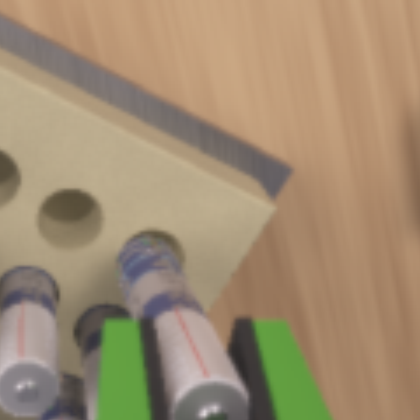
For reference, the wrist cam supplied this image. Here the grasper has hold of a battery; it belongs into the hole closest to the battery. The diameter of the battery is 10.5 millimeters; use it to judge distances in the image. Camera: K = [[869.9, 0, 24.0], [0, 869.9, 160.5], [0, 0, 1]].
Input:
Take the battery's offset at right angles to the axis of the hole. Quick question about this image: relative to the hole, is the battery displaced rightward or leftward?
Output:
It's displaced leftward.

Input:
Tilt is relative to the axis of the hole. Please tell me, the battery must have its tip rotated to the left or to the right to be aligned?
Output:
To the right.

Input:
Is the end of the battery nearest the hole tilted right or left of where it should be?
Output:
left

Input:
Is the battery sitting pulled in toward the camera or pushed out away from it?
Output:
Pulled in toward the camera, 3.9 mm.
